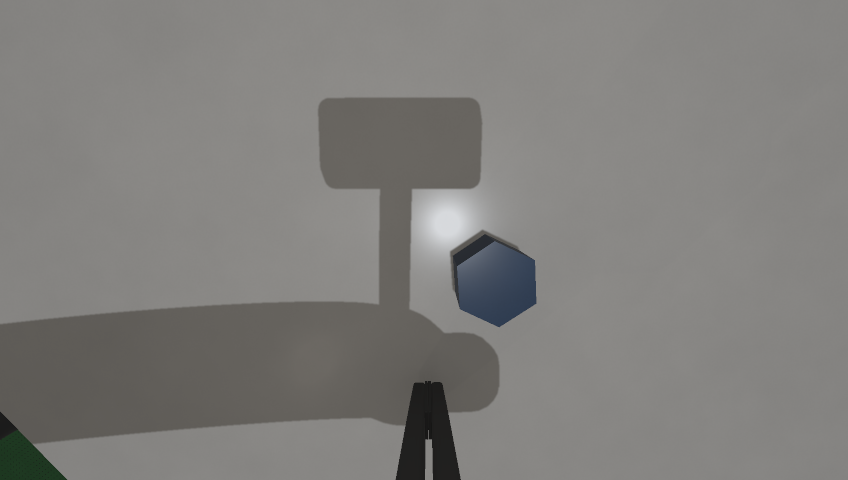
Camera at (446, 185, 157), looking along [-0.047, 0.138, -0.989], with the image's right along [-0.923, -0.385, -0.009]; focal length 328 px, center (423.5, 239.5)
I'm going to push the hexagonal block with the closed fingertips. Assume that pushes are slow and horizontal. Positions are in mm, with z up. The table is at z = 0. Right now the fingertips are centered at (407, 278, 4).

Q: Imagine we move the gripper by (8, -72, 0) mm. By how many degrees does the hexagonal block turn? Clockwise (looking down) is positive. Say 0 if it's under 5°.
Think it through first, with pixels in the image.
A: The push goes from (428, 393) to (471, 258).
In the image, it goes mostly up.
The center of mass is at (491, 278). Projected to the push's height, it's at (488, 274).
The push's line passes left of the center of mass.
Pushing up, left of the center of mass, turns it clockwise.
Answer: 48
